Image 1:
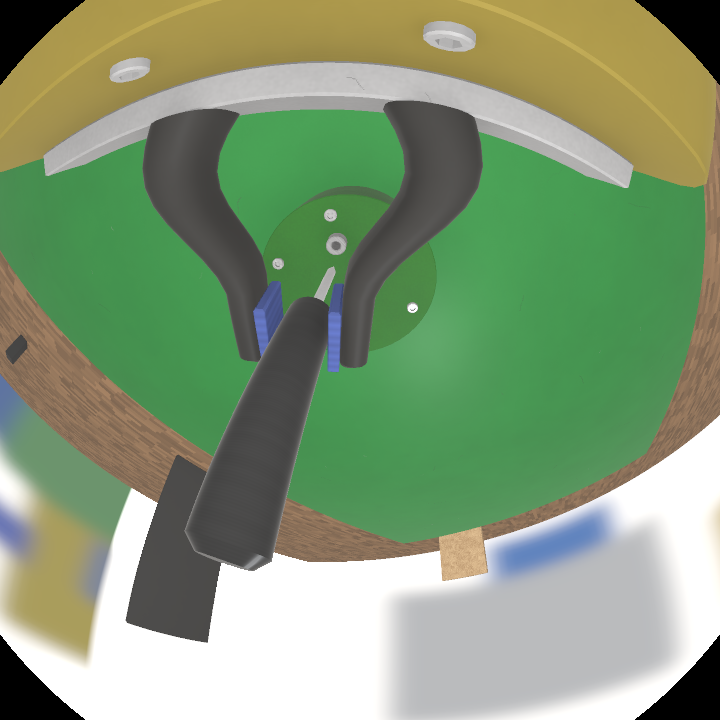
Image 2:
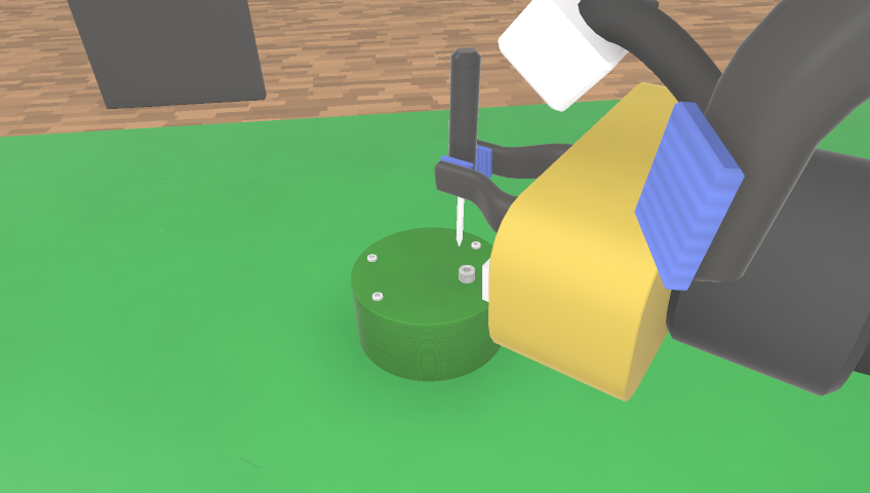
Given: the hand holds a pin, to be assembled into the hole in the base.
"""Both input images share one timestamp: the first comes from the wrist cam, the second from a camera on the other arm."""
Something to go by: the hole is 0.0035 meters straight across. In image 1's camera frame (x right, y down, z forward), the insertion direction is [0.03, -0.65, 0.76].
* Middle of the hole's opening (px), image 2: (466, 269)
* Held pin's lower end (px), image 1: (333, 267)
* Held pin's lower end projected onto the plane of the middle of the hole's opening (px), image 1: (337, 255)
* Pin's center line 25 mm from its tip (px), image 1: (318, 300)
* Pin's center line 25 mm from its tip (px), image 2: (460, 198)
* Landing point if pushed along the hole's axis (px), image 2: (459, 267)
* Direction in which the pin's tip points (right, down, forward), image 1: [0.09, -0.64, 0.76]
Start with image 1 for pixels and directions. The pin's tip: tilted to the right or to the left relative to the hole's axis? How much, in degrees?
3.2 deg right
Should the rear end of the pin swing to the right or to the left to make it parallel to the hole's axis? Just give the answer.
Right
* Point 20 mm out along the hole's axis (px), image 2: (466, 234)
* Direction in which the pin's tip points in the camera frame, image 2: [-0.01, 0.84, 0.54]
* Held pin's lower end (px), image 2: (459, 246)
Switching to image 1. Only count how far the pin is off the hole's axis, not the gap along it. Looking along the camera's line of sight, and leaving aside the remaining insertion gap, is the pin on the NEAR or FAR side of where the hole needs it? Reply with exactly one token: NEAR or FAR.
FAR
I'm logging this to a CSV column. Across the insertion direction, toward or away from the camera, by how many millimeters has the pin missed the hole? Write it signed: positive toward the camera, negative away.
-3.6
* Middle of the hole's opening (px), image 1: (335, 246)
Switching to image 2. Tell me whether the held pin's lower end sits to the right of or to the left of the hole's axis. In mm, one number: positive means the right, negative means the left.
-3.6
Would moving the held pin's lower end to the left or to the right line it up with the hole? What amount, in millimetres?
3.6 mm right
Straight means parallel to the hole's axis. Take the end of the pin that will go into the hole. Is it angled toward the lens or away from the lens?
Toward the lens
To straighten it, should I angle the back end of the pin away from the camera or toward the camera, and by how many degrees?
Toward the camera, 2.6 degrees
